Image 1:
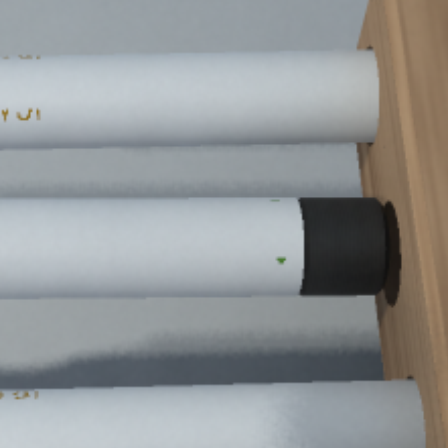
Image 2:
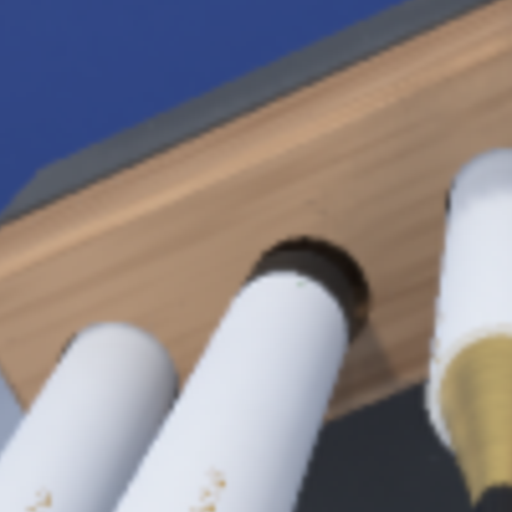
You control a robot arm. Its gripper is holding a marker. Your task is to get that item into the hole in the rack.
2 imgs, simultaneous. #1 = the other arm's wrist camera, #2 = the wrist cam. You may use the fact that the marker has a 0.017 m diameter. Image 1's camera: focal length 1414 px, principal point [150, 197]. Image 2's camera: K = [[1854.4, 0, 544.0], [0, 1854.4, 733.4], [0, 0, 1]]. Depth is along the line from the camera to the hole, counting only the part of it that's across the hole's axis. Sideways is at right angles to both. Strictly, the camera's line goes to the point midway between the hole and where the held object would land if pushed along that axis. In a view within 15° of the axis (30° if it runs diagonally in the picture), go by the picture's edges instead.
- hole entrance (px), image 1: [389, 253]
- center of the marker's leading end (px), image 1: [379, 246]
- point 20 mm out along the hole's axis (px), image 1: [275, 256]
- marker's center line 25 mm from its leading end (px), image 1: [237, 247]
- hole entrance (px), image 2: [309, 298]
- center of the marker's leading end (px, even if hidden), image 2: [299, 305]
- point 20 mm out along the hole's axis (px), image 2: [295, 342]
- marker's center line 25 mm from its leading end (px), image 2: [277, 354]
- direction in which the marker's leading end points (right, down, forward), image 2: [0.00, -0.47, 0.88]
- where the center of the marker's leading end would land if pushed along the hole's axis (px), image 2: [300, 302]
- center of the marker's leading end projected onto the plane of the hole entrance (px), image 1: [388, 246]
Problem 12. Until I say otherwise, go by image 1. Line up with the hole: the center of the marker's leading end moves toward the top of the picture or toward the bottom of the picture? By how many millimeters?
down, 1.3 mm
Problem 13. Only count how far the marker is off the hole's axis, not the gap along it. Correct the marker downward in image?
Yes
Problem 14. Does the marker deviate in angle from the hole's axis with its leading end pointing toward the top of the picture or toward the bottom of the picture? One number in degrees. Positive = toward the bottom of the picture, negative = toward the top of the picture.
1
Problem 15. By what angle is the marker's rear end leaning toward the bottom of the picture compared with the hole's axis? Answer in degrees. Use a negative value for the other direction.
-1
